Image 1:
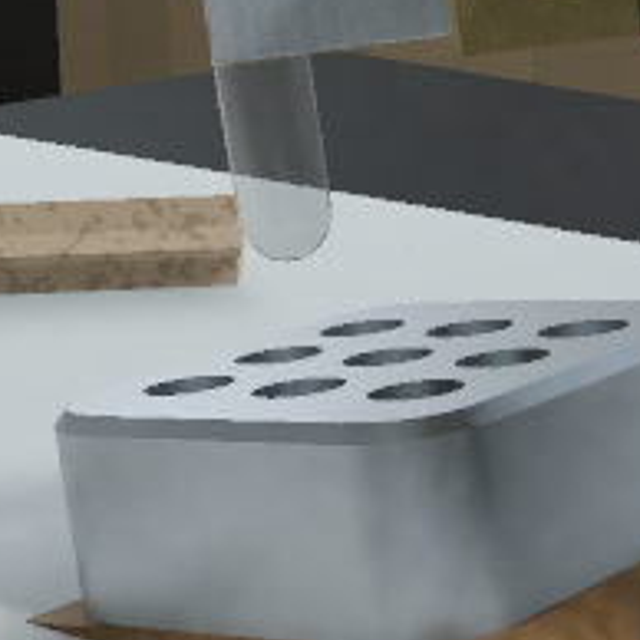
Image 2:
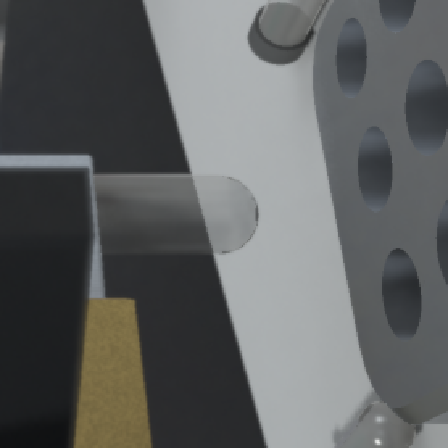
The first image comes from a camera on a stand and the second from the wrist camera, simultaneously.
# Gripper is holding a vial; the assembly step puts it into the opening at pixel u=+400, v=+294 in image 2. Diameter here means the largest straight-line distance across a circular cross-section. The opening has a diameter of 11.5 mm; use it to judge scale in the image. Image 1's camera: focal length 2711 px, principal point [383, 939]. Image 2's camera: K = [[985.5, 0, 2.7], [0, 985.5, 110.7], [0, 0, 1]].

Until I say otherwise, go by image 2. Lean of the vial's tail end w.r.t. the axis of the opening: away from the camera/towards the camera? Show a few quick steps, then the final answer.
If it were straight, the vial would be seen about 74° from end-on
It's seen about 76° from end-on
Its tail end leans 76 - 74 = 2° away from the camera, so its tip points towards the camera
So: away

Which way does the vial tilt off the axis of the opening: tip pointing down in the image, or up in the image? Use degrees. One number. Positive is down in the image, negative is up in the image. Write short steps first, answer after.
Tip at [257, 214]
20 mm back along its center line: [109, 214]
If it were straight, that would be at [109, 214]
The difference has a component of 0.7 px up in the image
At about 7.44 px/mm, that's 0.7 / 7.44 = 0.1 mm
Its tail end leans asin(0.1 / 20) = 0° that way
So: 0

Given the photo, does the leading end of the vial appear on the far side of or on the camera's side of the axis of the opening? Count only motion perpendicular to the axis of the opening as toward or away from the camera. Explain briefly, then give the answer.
Image 2: tip at [257, 214], opening at [400, 294]
Image 1: tip at [292, 259], opening at [415, 390]
Let g be the gap along the axis, d the offset away from image 2's camera, and s the offset downward in image 2
s ≈ -10.4 mm
In image 2 it looks 17.3 mm out along the axis: 0.92 g + 0.4 d + 0.02 s = 17.3
In image 1 it looks -12.3 mm across the axis (right is positive): -0.85 d + 0.53 s = -12.3
Solving: g = 15.6 mm, d = 8.0 mm
So: far side

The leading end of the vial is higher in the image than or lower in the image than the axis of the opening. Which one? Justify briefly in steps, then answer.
Tip at [257, 214], opening at [400, 294]
Gap along the axis ≈ 15.6 mm
Pushed straight in, it lands at [370, 213]
Its miss has a component of 80.5 px up in the image
Scale that way ≈ 7.72 px/mm
Offset = 80.5 / 7.72 = 10.4 mm
So: higher

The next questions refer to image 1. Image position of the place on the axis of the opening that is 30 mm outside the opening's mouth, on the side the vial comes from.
[384, 119]

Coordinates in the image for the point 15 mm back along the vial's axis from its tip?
[271, 124]

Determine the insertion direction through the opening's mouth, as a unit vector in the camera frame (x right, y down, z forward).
[0.12, 0.92, 0.37]

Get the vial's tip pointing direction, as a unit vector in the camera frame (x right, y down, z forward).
[0.15, 0.91, 0.38]

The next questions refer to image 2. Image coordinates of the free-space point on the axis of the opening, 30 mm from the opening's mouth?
[164, 295]

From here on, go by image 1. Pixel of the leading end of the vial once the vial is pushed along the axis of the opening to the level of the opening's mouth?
[310, 395]
